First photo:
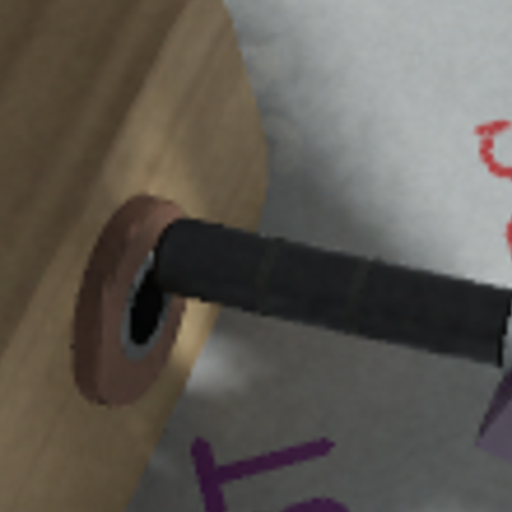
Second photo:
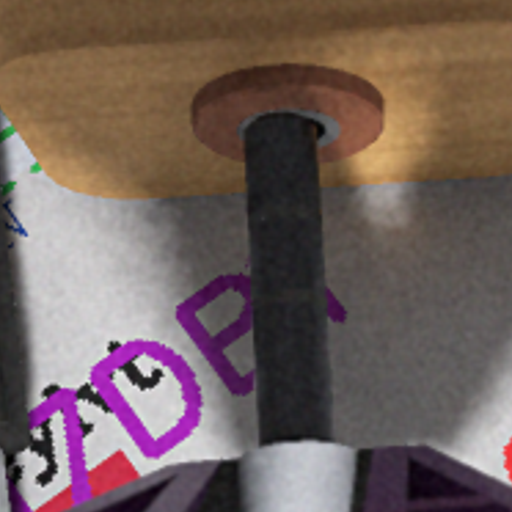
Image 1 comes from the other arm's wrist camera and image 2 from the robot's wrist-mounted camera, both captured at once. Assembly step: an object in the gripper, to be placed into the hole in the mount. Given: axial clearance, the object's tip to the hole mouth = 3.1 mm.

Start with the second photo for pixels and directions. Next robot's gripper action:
Shift the object 0.8 mm right and 8.6 mm away from the camera. Then guide it straight in.
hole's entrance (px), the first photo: (147, 305)
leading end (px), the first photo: (163, 252)
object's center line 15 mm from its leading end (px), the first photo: (342, 292)
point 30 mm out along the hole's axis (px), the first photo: (492, 394)
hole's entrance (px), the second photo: (288, 130)
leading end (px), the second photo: (279, 122)
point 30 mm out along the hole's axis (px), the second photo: (294, 448)
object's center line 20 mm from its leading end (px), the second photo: (291, 341)
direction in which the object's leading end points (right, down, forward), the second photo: [-0.07, -0.95, 0.29]
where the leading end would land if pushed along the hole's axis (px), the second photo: (278, 89)
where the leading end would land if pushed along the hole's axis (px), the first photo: (127, 243)
